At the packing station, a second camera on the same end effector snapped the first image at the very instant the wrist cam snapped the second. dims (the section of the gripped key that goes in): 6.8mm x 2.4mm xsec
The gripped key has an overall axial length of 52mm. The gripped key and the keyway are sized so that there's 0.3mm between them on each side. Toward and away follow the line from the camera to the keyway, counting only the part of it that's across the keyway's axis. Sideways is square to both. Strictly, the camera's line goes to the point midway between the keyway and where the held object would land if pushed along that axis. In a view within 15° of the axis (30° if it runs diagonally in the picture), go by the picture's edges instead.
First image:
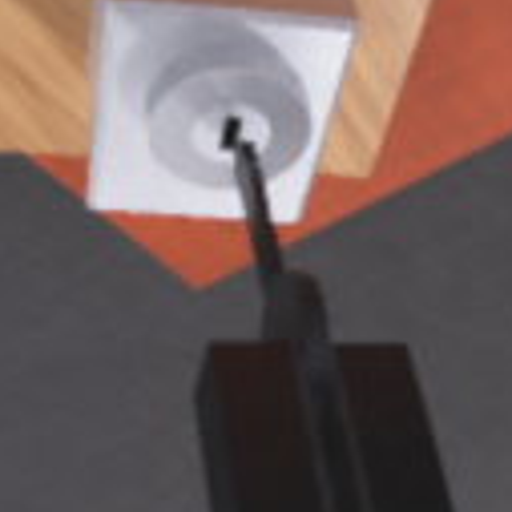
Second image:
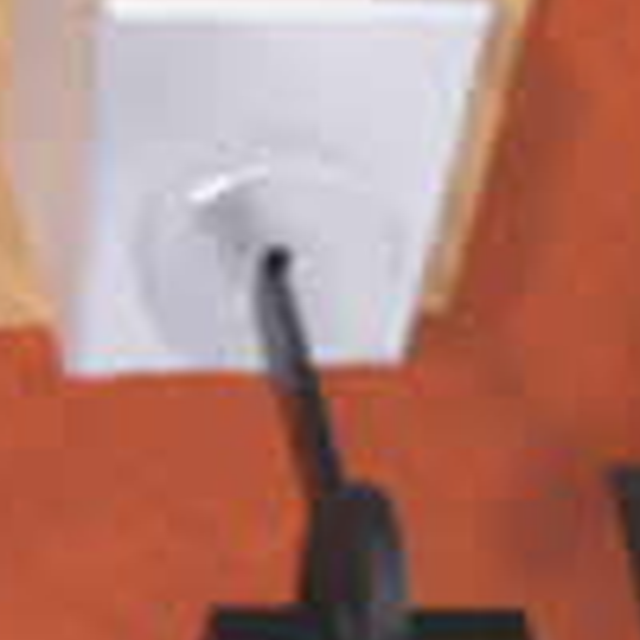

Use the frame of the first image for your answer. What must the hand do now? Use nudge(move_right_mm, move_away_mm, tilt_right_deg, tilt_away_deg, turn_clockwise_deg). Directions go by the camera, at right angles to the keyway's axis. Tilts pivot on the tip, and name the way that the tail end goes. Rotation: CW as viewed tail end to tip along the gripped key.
nudge(-1.4, -1.0, -5, 1, -1)

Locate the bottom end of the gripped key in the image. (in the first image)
[240, 144]

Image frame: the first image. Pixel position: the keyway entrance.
[230, 134]

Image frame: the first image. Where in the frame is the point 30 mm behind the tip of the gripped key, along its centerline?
[277, 284]

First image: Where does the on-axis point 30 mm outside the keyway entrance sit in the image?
[247, 277]

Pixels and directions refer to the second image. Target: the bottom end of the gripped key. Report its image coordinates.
[264, 280]

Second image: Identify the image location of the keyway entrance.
[274, 274]

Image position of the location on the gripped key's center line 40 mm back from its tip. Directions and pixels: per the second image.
[344, 589]

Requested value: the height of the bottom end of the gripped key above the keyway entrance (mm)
2 mm

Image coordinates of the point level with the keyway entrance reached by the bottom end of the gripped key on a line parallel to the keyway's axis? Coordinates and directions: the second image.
[259, 270]

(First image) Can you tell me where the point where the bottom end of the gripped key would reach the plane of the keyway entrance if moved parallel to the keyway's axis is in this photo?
[239, 137]

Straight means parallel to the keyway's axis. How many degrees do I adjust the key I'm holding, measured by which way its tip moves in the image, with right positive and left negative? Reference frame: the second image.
-5°

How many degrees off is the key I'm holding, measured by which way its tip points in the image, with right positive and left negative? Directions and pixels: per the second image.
5°

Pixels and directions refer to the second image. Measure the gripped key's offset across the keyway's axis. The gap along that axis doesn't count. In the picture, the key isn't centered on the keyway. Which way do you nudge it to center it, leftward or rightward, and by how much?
Rightward, 1 mm
